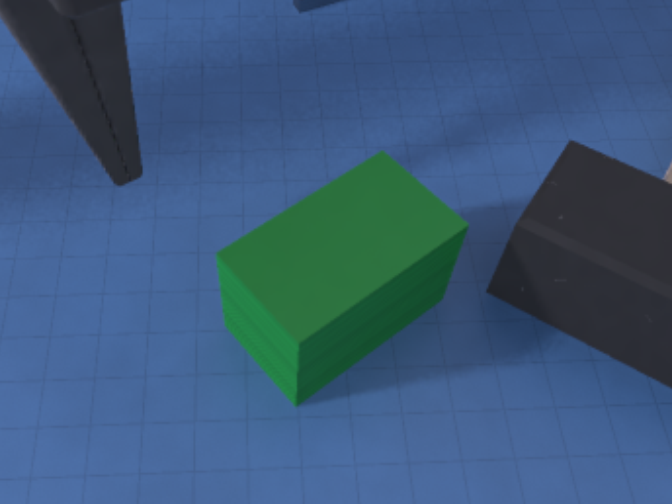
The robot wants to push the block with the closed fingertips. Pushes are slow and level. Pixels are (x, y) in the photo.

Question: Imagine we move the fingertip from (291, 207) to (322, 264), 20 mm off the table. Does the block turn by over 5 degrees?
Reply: No.
